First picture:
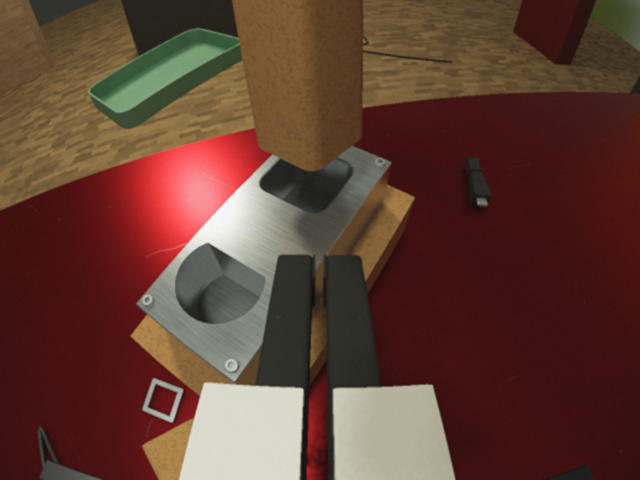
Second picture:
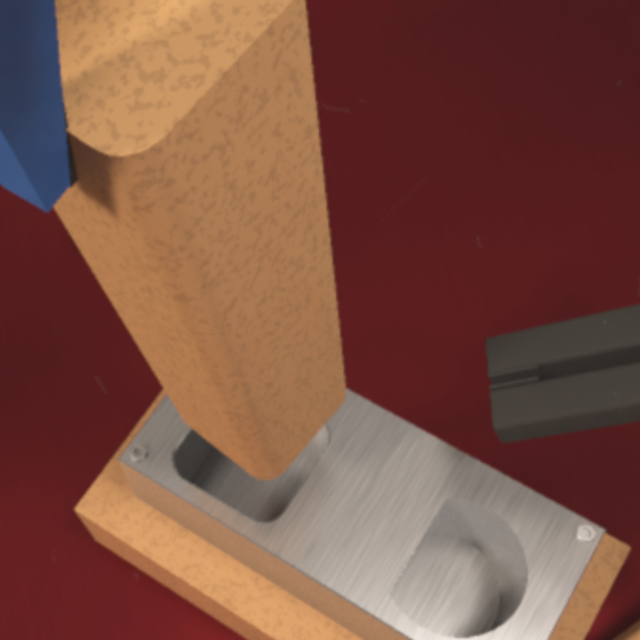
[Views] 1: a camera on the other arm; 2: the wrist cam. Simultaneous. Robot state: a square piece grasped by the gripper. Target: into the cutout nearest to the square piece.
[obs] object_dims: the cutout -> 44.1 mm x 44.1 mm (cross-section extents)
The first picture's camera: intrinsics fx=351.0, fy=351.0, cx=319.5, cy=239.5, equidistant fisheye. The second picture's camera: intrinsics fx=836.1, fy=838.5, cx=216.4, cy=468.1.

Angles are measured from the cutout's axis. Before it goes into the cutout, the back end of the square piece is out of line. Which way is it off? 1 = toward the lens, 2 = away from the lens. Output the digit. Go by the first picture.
2
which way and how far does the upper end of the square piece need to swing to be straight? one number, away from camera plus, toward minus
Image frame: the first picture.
-7°
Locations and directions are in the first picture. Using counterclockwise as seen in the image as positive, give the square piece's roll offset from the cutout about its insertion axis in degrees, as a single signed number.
-8
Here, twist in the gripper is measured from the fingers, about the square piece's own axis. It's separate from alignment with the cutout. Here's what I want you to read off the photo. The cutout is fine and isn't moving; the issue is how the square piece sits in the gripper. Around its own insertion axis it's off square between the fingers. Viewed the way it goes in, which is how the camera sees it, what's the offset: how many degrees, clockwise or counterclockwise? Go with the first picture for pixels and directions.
10 degrees clockwise
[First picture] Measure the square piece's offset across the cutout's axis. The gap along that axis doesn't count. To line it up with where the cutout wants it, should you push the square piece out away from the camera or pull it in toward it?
Push out
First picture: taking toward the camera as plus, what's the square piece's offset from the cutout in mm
+4.3 mm
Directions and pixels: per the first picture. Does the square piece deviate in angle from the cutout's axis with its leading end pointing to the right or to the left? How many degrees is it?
Right, 2 degrees
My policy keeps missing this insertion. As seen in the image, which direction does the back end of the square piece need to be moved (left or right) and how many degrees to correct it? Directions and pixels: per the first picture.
Right, 2 degrees
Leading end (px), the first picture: (310, 138)
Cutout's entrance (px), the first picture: (306, 175)
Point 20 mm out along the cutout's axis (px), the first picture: (305, 150)
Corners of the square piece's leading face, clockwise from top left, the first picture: (252, 145), (307, 111), (367, 134), (313, 174)
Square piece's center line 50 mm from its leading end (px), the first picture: (302, 46)
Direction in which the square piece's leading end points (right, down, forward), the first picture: [0.05, 0.64, 0.76]
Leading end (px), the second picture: (261, 400)
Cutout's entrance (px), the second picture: (251, 447)
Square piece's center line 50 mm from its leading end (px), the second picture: (236, 326)
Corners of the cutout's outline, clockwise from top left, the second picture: (232, 369), (337, 428), (270, 530), (164, 465)
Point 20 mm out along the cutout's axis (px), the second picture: (249, 423)
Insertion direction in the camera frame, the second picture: [0.06, 0.36, 0.93]
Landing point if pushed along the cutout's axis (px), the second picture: (263, 439)
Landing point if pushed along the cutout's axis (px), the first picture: (311, 180)
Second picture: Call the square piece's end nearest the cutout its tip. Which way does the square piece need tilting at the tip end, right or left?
Left
